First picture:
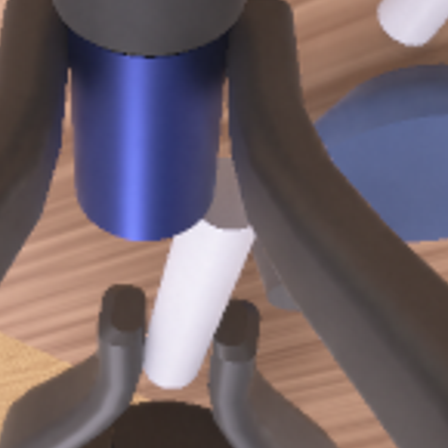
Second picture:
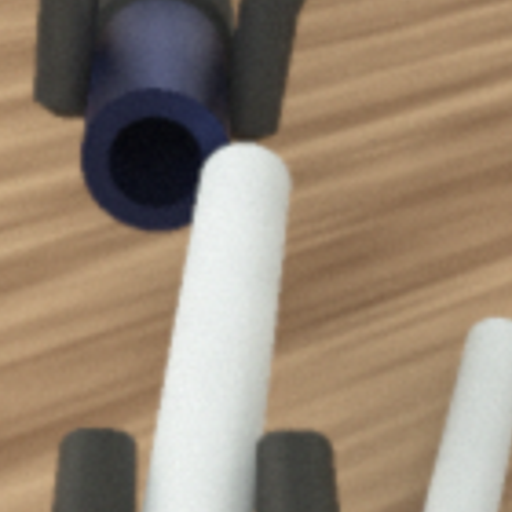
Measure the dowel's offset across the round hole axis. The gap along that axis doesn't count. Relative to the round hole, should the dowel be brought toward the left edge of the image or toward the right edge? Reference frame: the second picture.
It should be brought toward the left edge.
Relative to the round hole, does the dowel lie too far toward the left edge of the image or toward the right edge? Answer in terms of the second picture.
It lies too far toward the right edge.
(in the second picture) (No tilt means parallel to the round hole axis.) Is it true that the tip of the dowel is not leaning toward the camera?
No
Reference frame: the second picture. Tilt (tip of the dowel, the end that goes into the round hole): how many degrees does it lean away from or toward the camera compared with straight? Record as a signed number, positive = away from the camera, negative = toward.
-11°
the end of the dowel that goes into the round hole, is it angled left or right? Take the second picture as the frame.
right
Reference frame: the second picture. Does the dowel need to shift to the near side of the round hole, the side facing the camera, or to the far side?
near
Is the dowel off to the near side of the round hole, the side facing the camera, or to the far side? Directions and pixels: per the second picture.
far
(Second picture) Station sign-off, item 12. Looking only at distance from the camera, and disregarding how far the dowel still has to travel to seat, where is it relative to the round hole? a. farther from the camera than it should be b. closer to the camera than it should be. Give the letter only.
a
